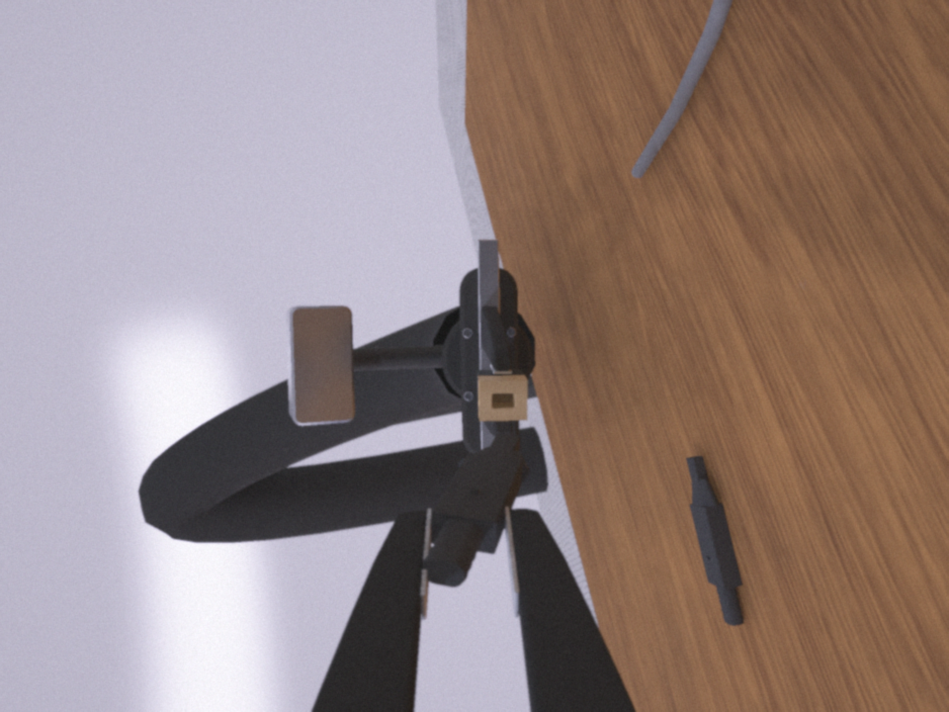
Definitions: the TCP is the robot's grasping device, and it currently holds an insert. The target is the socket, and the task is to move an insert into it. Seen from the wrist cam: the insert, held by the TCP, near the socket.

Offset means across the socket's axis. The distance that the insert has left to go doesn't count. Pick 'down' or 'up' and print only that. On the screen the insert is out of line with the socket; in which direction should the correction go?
up
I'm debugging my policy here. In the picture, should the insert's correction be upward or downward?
Upward
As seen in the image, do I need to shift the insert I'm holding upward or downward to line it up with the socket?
upward
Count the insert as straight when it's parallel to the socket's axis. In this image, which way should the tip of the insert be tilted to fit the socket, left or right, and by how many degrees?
Left, 15 degrees
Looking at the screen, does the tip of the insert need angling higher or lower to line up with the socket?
Lower
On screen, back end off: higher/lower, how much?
Lower, 8°
